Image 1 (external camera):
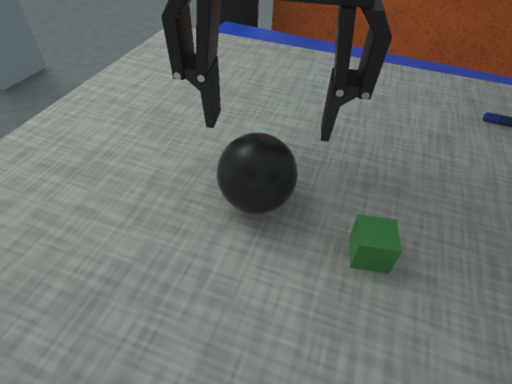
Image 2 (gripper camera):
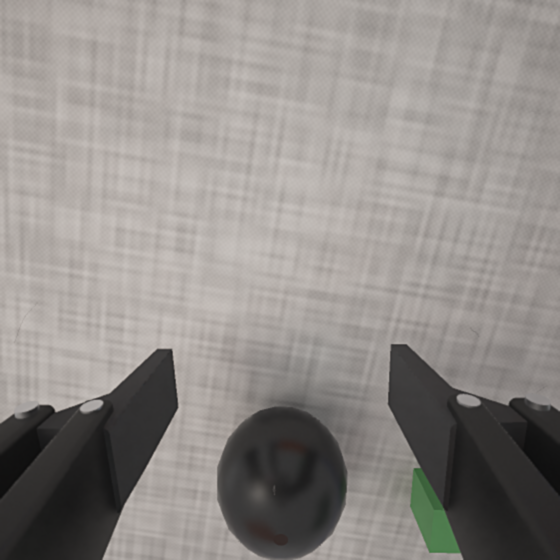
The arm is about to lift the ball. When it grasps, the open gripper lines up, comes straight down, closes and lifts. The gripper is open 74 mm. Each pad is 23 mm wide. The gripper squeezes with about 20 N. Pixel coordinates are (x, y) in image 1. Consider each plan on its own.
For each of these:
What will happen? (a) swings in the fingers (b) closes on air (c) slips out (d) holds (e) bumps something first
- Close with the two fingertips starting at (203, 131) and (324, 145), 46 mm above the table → c
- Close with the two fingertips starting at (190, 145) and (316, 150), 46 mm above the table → c
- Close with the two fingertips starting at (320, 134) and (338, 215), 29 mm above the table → b
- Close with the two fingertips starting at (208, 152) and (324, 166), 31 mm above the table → d
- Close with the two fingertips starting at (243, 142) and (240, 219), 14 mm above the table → d
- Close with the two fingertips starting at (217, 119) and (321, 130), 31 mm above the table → b
